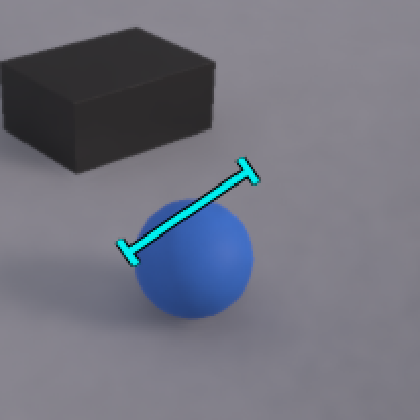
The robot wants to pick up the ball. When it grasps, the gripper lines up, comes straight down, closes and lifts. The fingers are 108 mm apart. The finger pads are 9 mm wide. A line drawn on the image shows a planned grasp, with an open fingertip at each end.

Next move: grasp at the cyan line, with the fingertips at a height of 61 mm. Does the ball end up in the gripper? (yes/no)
no
